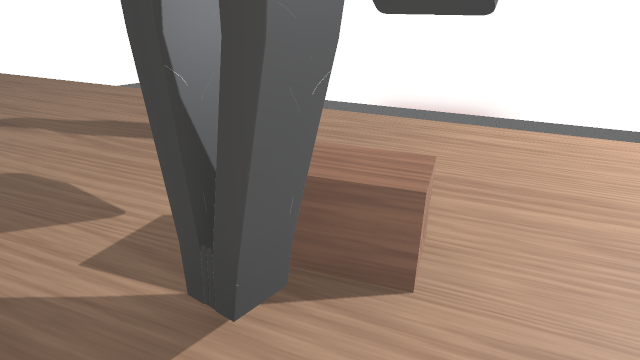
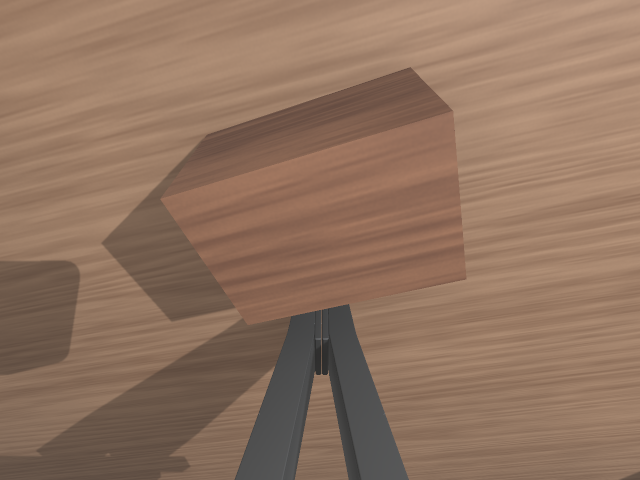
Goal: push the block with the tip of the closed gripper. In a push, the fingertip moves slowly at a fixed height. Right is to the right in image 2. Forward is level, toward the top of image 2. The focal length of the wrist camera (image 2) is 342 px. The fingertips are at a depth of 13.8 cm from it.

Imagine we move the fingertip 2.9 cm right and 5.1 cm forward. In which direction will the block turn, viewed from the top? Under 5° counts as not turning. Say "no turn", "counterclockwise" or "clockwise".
counterclockwise

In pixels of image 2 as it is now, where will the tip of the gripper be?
[415, 210]
